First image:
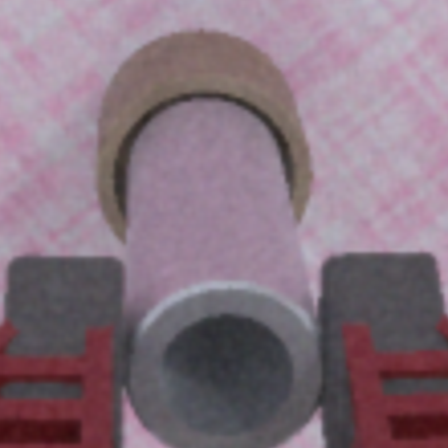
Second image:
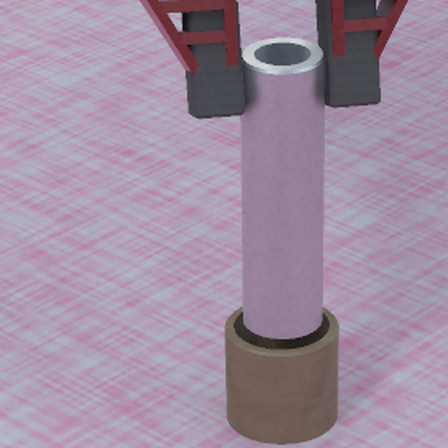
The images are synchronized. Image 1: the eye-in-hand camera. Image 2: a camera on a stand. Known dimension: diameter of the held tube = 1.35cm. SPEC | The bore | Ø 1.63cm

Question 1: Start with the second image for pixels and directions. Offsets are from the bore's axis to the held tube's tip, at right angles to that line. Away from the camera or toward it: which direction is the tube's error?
Toward the camera.
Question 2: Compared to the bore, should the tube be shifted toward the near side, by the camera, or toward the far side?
Toward the far side, 1 mm.
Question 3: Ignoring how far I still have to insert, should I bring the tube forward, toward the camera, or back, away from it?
I should bring it back.
